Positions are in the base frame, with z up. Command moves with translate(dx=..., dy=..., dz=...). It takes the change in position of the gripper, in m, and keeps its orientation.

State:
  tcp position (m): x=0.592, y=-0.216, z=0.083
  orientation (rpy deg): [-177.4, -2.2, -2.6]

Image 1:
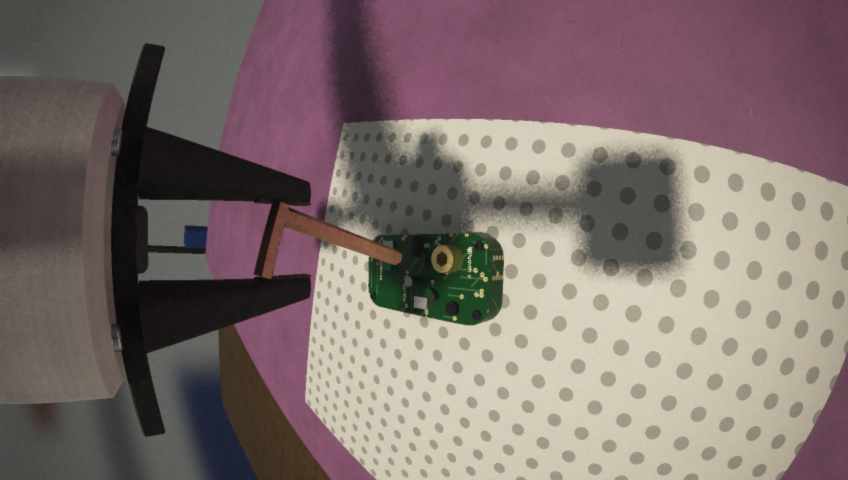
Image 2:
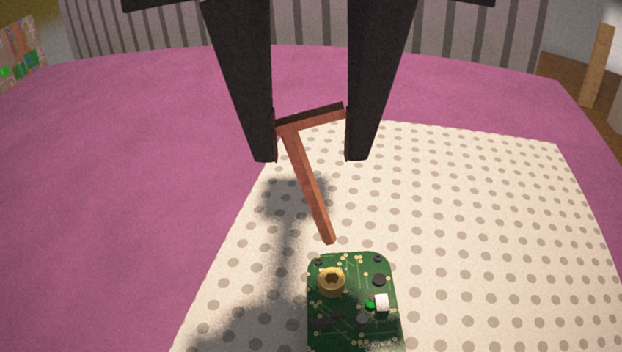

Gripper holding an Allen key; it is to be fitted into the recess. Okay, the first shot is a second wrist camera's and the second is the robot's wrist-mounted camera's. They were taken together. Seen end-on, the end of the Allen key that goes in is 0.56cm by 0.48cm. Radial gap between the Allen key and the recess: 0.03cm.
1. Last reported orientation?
[-177.4, -2.2, -2.6]
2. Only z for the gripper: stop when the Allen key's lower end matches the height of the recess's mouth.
translate(dx=0.000, dy=0.000, dz=-0.026)
